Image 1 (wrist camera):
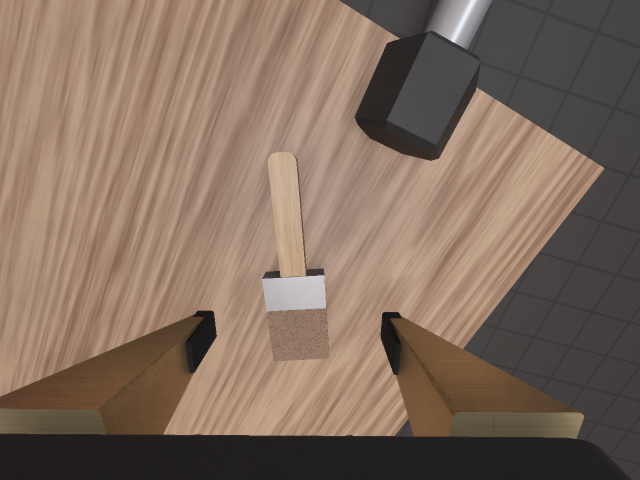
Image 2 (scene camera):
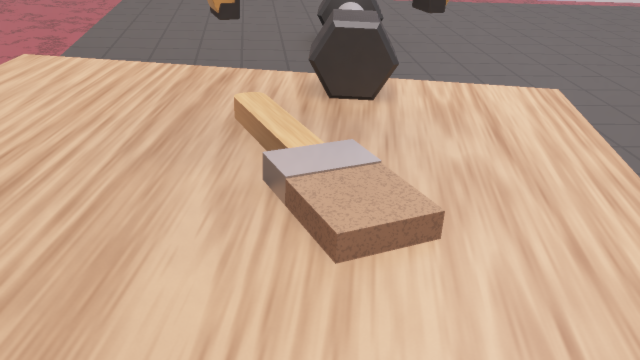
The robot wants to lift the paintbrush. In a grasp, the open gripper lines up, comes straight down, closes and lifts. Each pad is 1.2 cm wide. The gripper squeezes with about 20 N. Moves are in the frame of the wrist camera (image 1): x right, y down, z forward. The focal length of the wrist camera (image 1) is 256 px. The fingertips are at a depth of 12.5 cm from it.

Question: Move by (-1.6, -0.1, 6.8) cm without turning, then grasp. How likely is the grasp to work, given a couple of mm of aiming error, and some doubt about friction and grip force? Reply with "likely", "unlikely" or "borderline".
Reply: likely

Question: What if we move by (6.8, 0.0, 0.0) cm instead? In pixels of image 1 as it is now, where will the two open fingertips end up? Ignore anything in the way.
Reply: (353, 323) and (518, 325)

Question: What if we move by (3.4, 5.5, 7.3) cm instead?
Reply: (297, 363) and (402, 363)
